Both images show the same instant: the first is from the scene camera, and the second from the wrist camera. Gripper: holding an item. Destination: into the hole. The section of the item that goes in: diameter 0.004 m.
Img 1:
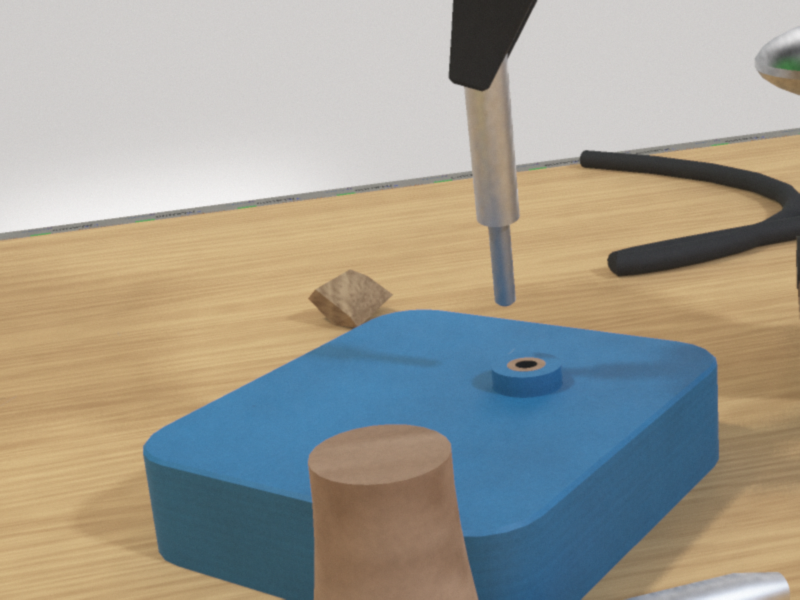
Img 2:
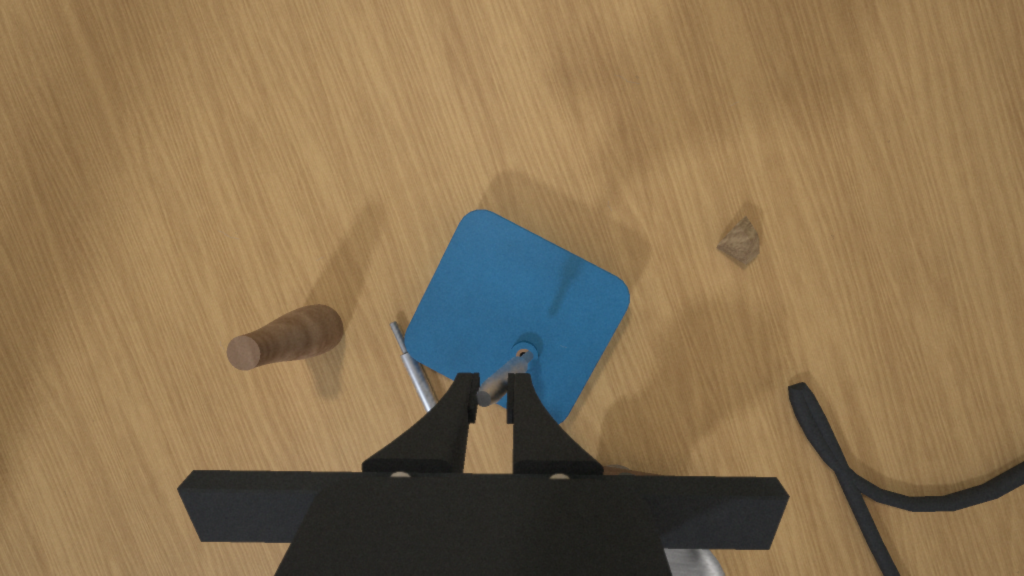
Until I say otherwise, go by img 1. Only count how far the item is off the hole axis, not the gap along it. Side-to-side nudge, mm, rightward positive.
3.1 mm

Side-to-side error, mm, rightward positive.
-3.1 mm

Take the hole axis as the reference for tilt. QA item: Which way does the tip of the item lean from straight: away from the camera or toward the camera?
The tip leans 12° away from the camera.

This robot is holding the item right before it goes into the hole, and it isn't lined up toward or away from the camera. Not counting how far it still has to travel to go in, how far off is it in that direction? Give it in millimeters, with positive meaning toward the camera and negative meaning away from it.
-3.3 mm

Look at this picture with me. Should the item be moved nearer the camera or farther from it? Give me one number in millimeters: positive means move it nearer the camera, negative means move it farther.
+3.3 mm

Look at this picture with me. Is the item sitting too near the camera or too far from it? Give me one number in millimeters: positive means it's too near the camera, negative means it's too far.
-3.3 mm
